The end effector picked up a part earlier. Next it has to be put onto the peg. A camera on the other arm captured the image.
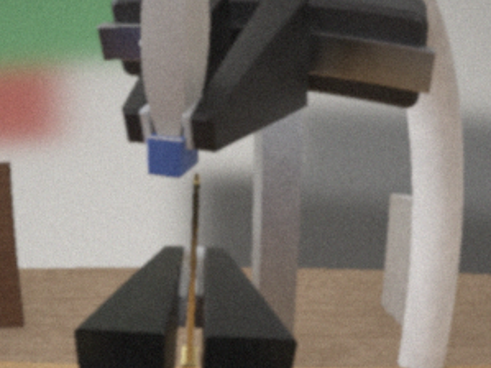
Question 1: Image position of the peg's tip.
(196, 177)
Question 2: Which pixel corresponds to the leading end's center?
(173, 168)
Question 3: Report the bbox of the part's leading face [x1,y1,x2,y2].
[146, 159, 199, 179]
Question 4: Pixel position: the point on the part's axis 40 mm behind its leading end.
(176, 12)
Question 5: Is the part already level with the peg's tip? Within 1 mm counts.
yes
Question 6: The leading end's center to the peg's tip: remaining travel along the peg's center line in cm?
0.03 cm
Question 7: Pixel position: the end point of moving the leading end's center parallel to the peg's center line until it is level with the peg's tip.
(173, 169)
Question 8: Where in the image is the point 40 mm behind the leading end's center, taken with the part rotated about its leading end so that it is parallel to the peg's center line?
(177, 12)
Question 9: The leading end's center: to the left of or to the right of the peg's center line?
left
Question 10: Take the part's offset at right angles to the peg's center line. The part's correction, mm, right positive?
5.9 mm
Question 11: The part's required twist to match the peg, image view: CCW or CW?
CCW
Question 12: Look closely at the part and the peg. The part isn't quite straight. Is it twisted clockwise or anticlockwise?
clockwise
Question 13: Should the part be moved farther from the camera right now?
No
